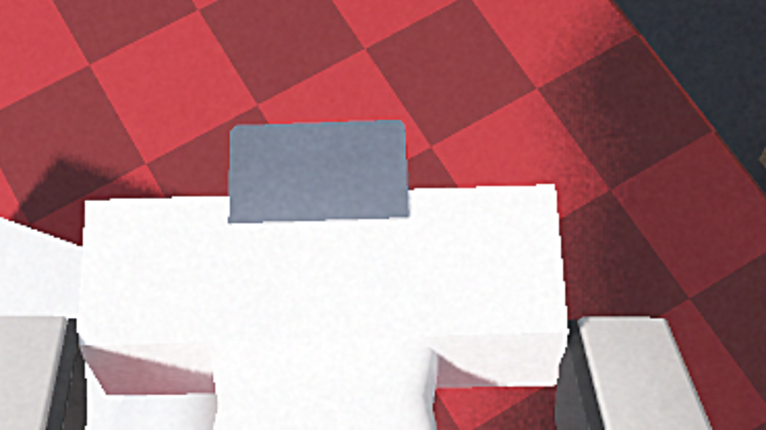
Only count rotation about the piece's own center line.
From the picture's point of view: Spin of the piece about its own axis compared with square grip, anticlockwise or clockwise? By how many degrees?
anticlockwise, 5 deg
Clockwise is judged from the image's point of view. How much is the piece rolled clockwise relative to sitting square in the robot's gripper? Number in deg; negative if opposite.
-5
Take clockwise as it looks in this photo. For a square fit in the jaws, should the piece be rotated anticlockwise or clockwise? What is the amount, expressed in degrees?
clockwise, 5 deg
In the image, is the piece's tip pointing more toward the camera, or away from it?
away
